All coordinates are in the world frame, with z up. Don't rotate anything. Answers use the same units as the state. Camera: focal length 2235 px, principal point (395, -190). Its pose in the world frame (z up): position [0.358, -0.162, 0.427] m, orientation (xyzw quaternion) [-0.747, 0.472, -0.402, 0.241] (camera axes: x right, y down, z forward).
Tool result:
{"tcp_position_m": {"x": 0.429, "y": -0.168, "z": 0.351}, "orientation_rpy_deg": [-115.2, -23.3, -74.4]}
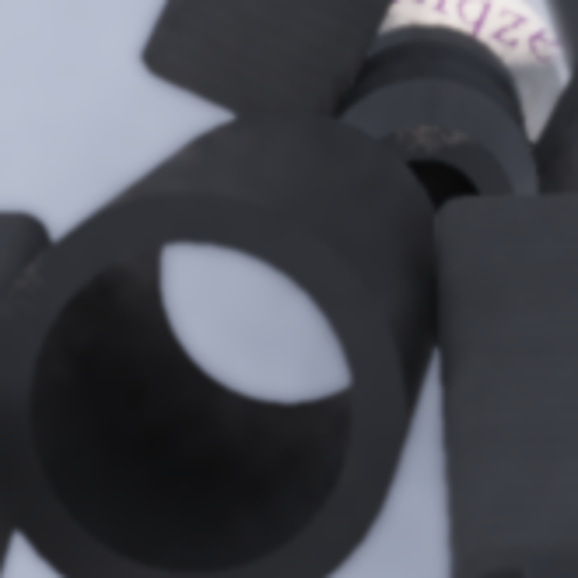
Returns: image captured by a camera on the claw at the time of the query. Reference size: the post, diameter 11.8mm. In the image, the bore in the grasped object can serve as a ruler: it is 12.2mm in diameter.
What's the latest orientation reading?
[-115.2, -23.3, -74.4]

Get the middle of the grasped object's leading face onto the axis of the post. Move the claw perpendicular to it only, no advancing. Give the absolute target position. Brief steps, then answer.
Now at {"x": 0.429, "y": -0.168, "z": 0.351}
Move by {"x": 0.002, "y": -0.005, "z": 0.004}
x: 0.429 + 0.002 = 0.431
y: -0.168 - 0.005 = -0.173
z: 0.351 + 0.004 = 0.355
So: {"x": 0.431, "y": -0.173, "z": 0.355}
